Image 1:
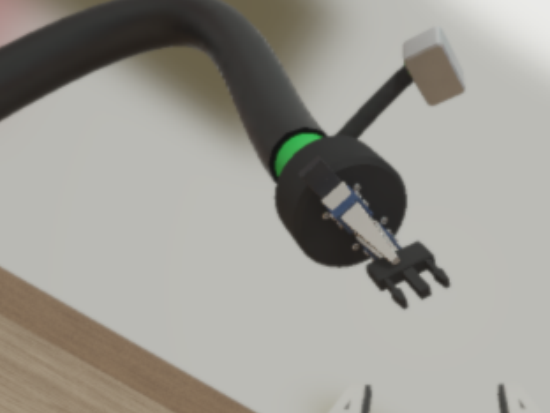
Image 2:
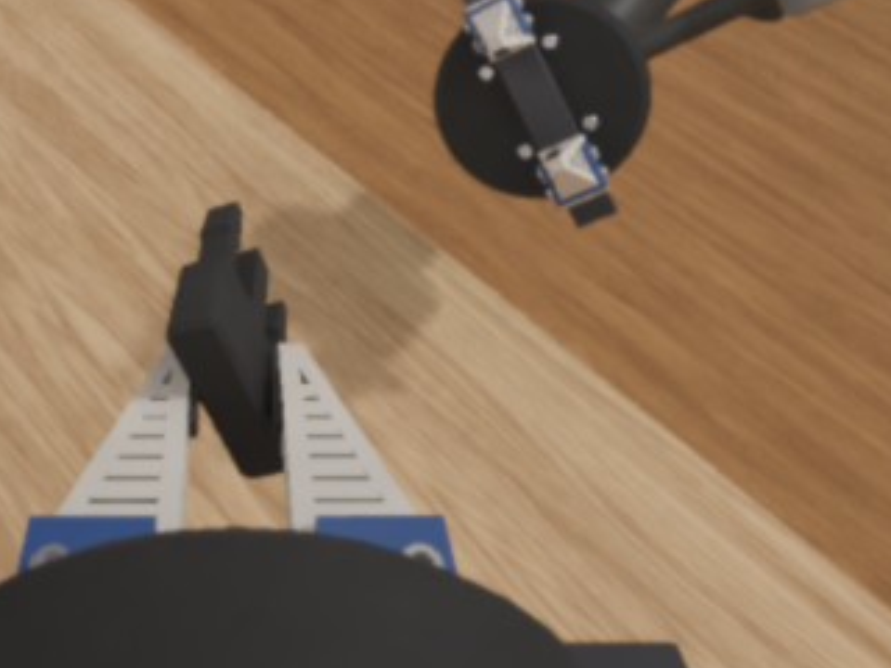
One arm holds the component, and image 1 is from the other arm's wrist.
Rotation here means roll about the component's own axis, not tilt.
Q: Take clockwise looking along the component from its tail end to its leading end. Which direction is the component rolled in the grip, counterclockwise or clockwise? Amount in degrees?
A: Counterclockwise, 21.3°

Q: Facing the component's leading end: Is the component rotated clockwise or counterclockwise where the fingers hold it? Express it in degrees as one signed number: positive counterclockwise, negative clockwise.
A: -21.3

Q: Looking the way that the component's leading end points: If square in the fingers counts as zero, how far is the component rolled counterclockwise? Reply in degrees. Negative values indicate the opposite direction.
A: 21.3
